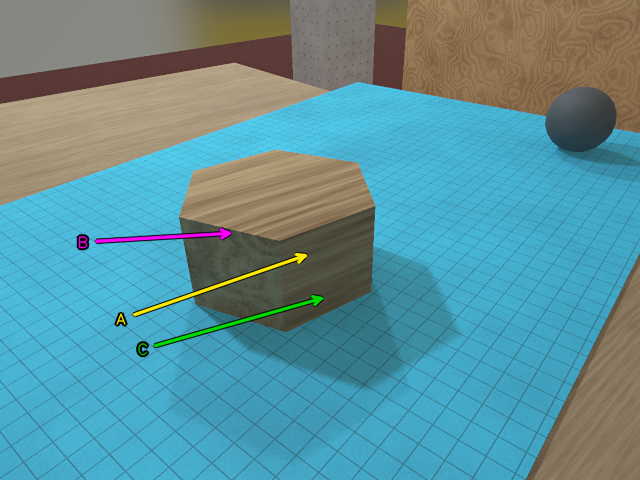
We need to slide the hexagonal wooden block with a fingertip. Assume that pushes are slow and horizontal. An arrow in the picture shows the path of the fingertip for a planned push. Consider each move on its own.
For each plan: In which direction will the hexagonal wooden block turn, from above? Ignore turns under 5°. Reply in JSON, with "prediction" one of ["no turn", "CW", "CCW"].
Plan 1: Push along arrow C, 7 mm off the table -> {"prediction": "CCW"}
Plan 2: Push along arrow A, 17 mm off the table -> {"prediction": "CCW"}
